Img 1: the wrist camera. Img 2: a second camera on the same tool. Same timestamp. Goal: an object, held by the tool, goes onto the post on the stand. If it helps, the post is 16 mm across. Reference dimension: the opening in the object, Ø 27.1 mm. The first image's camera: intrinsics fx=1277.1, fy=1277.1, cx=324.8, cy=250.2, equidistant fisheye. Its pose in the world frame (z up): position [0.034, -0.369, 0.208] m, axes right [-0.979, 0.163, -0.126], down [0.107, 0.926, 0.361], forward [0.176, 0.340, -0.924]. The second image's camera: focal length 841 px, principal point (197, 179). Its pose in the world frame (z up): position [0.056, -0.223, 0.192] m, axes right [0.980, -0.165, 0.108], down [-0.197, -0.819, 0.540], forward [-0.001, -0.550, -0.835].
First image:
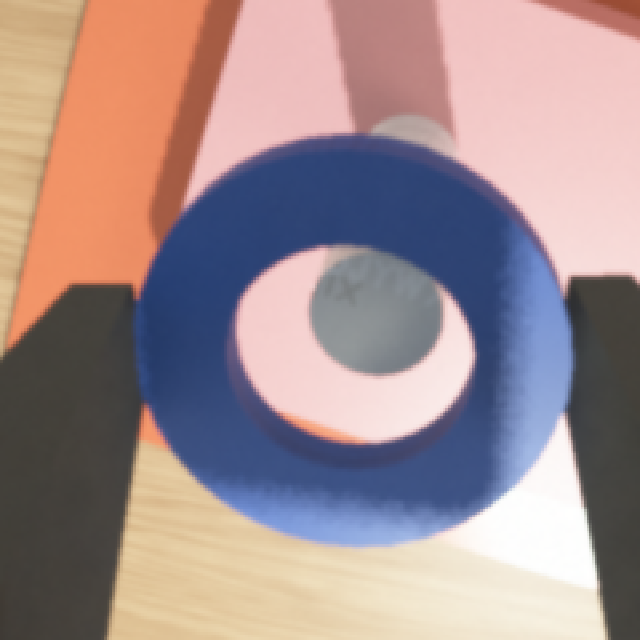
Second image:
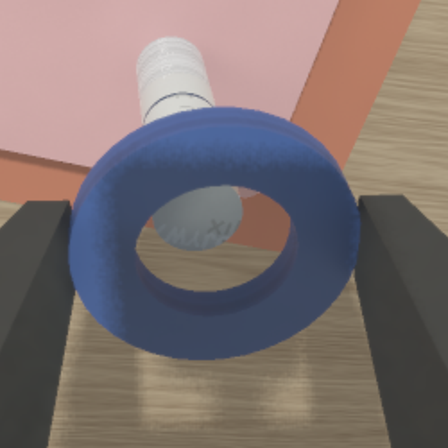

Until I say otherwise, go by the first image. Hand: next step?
It's lined up and straight, so slide it straight on.
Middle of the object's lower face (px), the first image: (355, 338)
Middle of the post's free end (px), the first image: (376, 315)
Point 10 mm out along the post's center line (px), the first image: (367, 352)
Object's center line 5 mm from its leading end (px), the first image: (350, 357)
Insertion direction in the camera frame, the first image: [0.13, -0.36, 0.92]
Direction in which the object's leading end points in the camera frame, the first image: [0.12, -0.36, 0.93]
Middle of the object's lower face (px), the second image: (212, 230)
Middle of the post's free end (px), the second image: (197, 214)
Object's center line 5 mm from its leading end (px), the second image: (215, 248)
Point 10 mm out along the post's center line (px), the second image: (204, 249)
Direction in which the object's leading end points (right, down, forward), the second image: [-0.11, -0.54, 0.83]
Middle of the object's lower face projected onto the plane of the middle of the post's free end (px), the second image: (208, 212)
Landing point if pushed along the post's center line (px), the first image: (360, 318)
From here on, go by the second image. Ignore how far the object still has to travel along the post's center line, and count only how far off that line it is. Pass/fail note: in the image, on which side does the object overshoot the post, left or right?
Right
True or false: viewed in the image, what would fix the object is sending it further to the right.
False
